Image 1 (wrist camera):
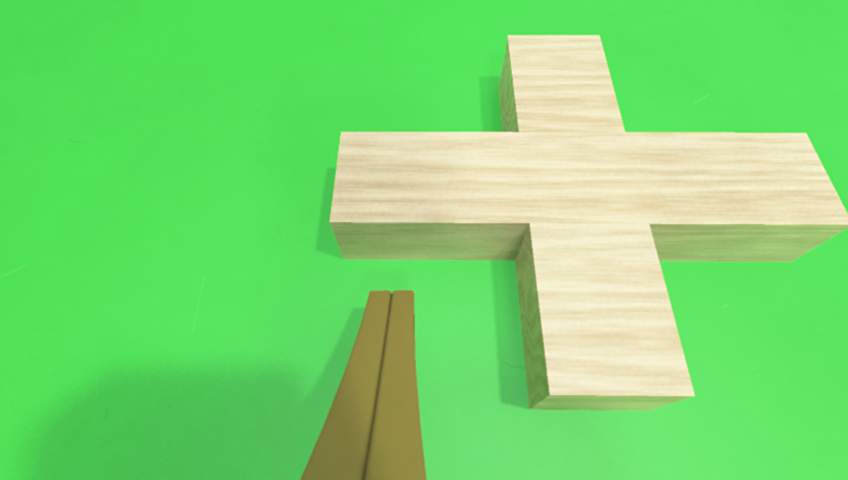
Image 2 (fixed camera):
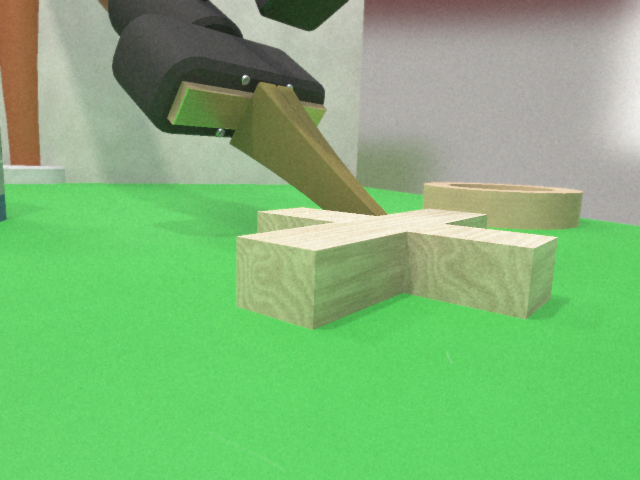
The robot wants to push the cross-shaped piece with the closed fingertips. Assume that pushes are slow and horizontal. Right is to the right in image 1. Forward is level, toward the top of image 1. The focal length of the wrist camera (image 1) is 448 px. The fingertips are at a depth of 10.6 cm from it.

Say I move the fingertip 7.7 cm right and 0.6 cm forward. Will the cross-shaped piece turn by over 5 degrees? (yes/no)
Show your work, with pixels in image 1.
The push goes from (393, 316) to (713, 292).
In image 1, it goes mostly right.
The center of mass is at (568, 197).
The push's line passes below the center of mass.
Pushing right, below the center of mass, turns it counterclockwise.
Answer: yes

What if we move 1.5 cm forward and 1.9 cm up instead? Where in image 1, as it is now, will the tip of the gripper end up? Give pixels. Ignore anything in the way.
(389, 220)

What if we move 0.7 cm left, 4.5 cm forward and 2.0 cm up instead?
(365, 112)
